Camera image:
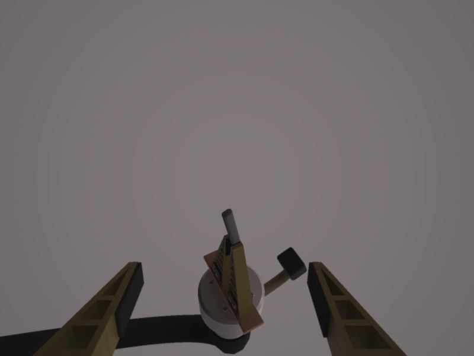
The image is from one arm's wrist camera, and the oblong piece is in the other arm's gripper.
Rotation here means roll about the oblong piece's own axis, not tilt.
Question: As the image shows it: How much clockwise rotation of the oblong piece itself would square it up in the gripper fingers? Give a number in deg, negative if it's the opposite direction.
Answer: +8
